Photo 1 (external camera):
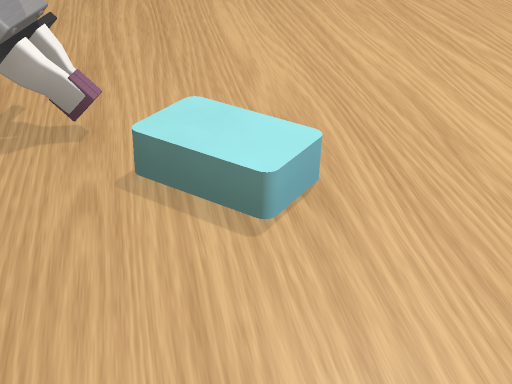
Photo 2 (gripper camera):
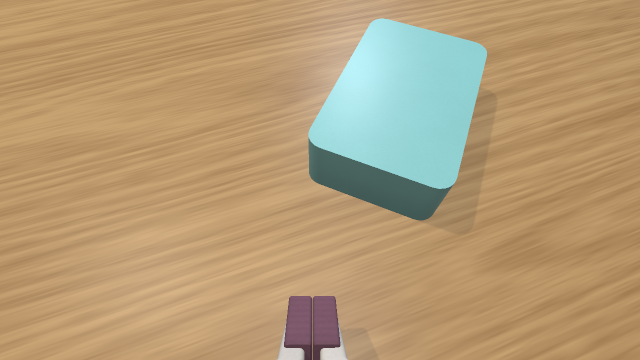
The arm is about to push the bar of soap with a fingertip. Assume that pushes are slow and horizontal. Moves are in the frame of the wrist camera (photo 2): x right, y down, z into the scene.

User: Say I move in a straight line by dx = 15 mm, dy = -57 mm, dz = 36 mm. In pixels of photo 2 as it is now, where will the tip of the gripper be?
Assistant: (350, 148)

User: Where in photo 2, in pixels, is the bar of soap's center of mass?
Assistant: (399, 109)

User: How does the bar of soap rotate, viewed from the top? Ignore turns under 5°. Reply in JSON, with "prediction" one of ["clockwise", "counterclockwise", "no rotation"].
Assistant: {"prediction": "clockwise"}

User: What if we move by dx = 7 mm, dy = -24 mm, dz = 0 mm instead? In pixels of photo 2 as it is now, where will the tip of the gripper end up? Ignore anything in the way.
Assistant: (336, 245)

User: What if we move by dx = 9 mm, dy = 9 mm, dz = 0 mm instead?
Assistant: (342, 353)

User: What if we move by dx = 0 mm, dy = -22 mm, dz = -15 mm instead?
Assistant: (311, 264)
